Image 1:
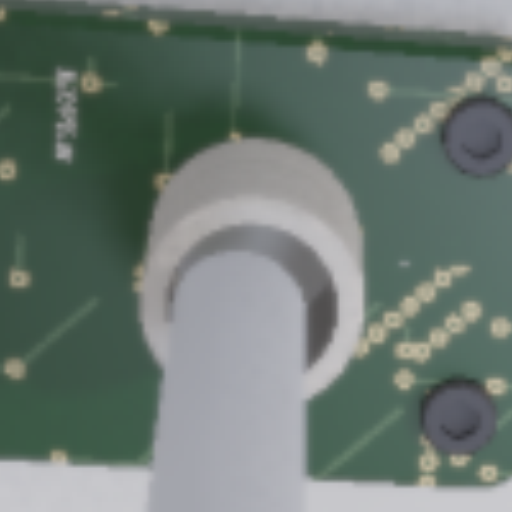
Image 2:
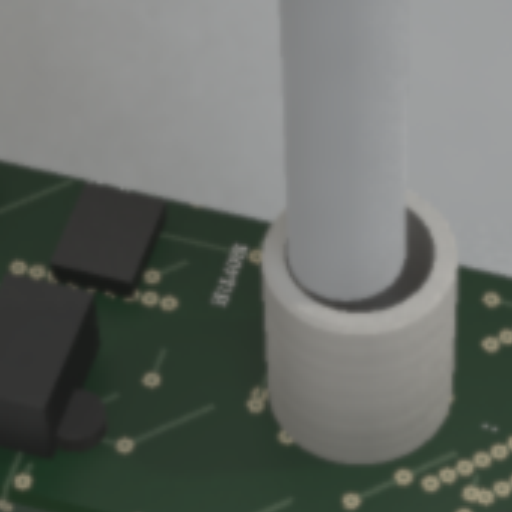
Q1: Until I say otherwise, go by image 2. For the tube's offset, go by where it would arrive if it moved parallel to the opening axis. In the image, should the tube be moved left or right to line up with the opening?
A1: Right
